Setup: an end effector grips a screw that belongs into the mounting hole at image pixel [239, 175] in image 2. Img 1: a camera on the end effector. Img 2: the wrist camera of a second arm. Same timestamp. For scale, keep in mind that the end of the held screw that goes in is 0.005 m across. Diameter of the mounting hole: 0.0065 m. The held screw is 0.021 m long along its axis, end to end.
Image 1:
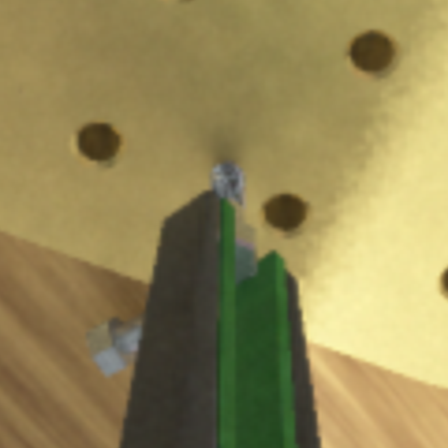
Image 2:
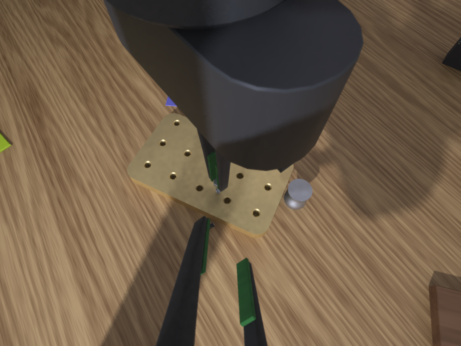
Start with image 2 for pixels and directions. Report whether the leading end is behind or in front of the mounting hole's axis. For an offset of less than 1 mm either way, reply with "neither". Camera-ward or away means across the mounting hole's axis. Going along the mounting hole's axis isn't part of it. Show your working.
Image 2: leading end at (218, 190), mounting hole at (239, 175)
Image 1: leading end at (227, 175), mounting hole at (372, 55)
Let g be the gap along the axis, d the offset away from image 2's camera, and s the offset to the right in image 2
s ≈ -21.3 mm
In image 2 it looks -16.4 mm out along the axis: 0.45 g + 0.89 d + 0.08 s = -16.4
In image 1 it looks 12.6 mm out along the axis: 0.47 g - 0.86 d + 0.18 s = 12.6
Solving: g = 2.5 mm, d = -17.8 mm
Answer: In front
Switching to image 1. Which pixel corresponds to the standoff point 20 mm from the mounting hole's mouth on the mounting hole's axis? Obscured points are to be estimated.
(388, 127)
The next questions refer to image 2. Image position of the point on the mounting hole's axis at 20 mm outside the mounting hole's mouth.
(240, 165)
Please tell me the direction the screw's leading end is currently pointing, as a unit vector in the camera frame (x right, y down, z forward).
[0.00, 0.46, 0.89]
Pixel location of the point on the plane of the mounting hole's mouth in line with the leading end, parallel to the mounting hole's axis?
(218, 191)
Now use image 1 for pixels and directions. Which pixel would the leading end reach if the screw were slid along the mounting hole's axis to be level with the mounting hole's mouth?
(227, 167)
